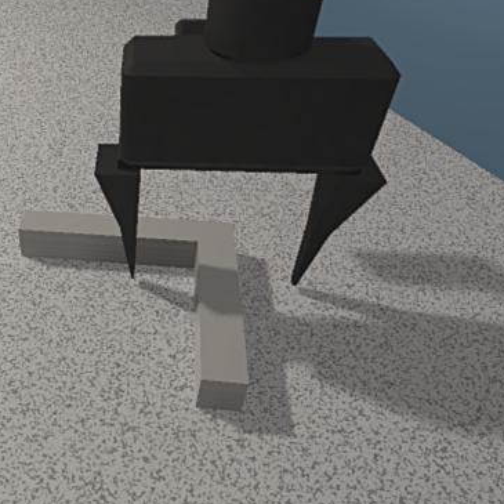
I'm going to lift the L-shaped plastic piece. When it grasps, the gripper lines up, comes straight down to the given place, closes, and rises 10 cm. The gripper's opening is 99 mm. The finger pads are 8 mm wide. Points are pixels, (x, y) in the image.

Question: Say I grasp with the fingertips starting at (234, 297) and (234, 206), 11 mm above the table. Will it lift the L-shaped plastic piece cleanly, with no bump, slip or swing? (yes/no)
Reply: no
